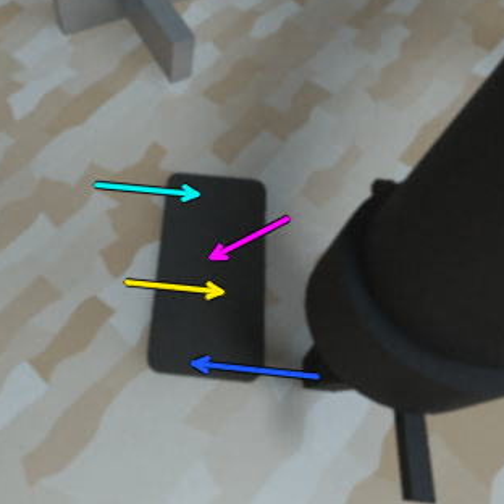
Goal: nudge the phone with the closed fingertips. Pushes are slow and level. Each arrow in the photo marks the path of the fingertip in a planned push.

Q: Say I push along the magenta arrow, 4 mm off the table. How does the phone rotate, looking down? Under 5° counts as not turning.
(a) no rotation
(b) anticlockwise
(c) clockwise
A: b
